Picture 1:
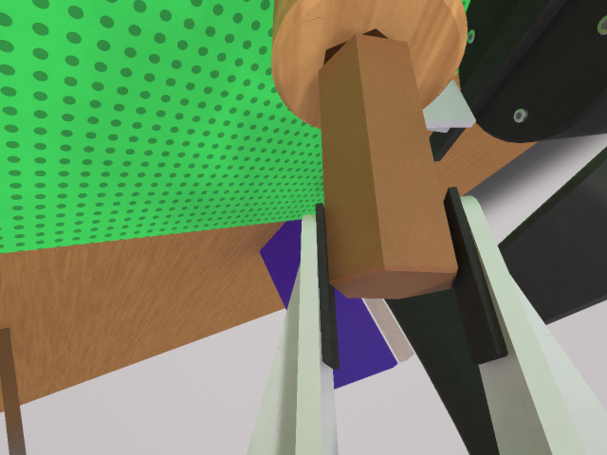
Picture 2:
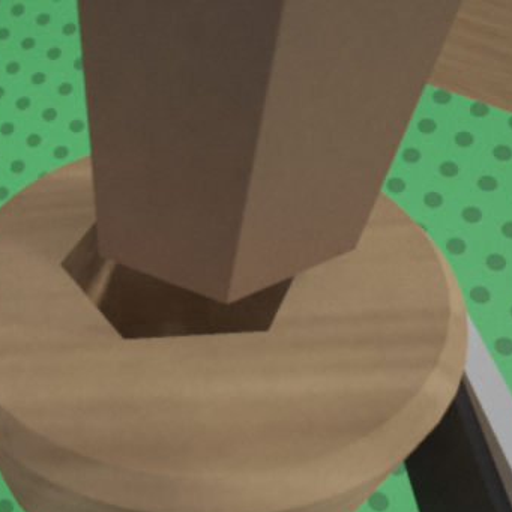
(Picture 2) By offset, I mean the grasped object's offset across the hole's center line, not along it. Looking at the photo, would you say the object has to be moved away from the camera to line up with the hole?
No
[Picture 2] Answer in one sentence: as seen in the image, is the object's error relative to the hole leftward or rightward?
Its error is rightward.
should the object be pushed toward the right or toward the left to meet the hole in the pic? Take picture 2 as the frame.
toward the left
